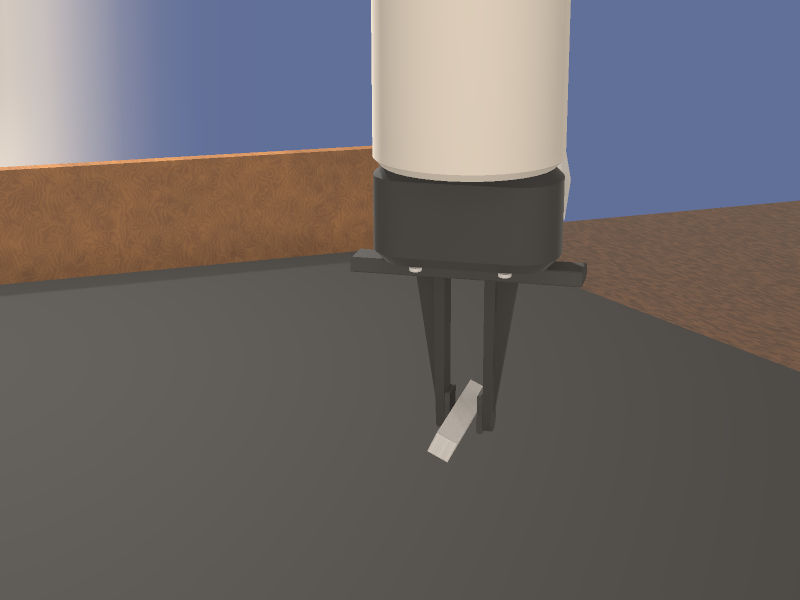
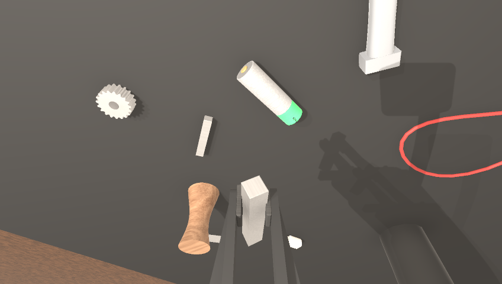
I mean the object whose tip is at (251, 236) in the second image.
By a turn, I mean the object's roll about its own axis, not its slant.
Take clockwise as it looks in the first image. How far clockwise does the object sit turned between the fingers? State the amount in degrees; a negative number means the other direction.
+25
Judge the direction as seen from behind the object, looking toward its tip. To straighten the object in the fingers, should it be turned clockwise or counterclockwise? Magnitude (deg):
Clockwise, 25 degrees
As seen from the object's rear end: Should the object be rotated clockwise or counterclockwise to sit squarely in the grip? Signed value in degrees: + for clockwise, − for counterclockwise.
+25
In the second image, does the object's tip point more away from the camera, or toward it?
Away
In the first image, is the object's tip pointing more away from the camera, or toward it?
Toward
